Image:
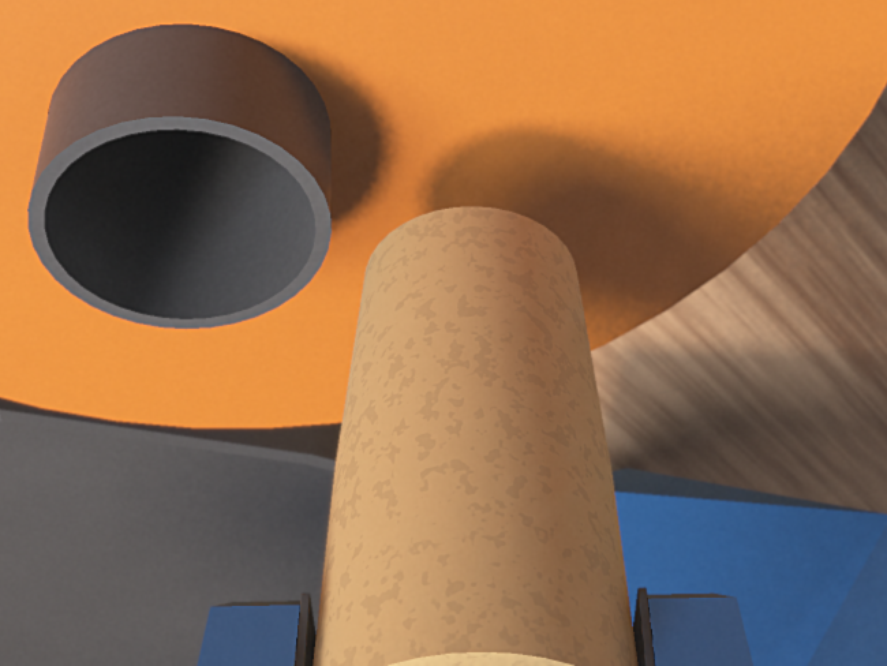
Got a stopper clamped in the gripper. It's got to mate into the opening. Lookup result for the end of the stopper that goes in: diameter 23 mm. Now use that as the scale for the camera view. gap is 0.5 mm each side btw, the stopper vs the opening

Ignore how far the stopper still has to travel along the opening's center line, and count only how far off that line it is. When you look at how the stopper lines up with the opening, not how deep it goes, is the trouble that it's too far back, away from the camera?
Yes
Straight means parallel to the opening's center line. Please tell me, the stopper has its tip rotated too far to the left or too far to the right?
Too far to the right.
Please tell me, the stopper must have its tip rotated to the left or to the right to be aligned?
To the left.
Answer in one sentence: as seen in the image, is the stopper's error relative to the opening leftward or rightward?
Its error is rightward.
